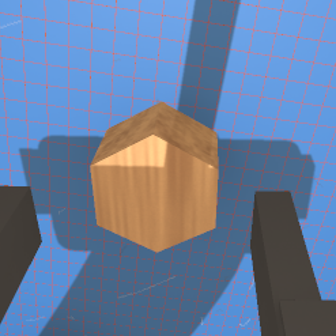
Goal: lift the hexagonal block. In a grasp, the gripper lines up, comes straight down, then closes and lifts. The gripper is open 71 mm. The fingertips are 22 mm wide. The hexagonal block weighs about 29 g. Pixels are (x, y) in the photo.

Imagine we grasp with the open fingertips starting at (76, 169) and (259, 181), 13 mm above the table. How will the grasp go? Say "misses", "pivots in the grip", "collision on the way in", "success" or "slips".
success
